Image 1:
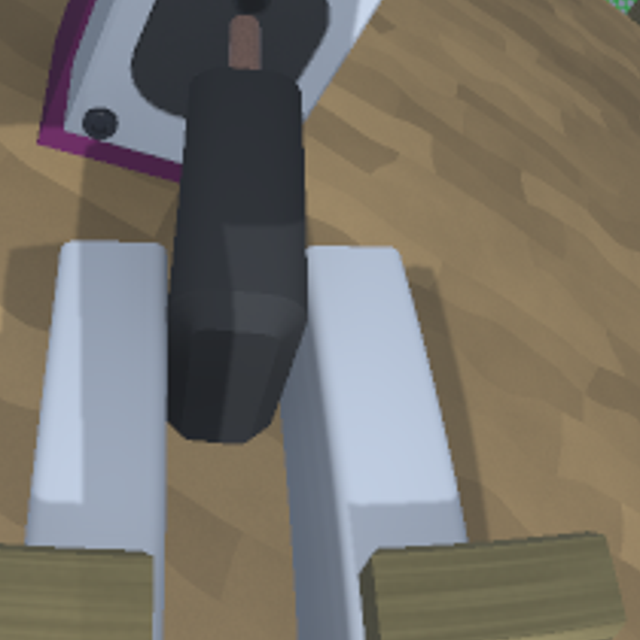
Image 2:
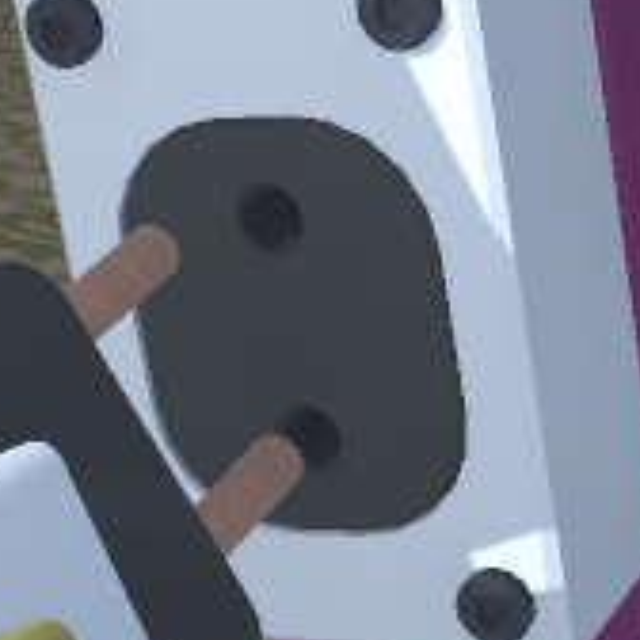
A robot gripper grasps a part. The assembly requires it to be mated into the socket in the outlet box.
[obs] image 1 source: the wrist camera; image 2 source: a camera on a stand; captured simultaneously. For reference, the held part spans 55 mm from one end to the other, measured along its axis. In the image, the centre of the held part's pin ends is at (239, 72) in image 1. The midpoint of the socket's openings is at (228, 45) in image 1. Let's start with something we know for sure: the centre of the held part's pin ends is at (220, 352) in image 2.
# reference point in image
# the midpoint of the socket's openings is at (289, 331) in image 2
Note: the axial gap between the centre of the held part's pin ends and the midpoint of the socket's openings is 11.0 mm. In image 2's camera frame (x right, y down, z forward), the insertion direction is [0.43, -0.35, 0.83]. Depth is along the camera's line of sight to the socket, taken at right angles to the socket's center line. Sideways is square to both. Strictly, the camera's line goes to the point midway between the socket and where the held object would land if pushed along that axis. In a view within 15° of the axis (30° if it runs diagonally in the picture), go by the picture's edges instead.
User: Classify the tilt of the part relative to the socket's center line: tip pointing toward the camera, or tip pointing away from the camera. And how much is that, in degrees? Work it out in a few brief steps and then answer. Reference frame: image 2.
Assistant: If it were straight, the part would be seen about 36° from end-on
It's seen about 42° from end-on
Its back end leans 42 - 36 = 6° away from the camera, so its tip points toward the camera
So: toward, 6 degrees
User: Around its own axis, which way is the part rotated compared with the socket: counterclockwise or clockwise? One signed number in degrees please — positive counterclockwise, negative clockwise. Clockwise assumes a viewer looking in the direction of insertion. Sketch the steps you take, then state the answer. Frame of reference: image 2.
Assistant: Across its tip, its midline runs from (144, 224) to (295, 478)
Matched to the socket, that would run from (184, 216) to (254, 483)
So it's rolled about 20° counterclockwise
So: 20
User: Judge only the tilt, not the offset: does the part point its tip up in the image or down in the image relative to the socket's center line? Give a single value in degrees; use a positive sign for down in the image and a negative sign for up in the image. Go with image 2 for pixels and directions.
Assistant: -4
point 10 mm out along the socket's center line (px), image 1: (232, 80)
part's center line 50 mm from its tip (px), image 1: (226, 358)
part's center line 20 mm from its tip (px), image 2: (83, 485)
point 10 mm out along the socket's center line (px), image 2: (232, 378)
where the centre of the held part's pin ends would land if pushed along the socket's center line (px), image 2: (284, 302)
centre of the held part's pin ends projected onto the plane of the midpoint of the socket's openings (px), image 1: (234, 33)
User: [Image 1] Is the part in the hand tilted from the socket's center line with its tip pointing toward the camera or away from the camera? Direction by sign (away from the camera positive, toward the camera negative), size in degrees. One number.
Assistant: -4
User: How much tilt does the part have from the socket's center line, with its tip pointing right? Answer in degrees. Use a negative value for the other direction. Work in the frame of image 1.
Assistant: 6
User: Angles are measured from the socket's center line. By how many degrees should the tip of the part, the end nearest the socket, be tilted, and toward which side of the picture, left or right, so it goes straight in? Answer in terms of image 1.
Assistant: 6° to the left
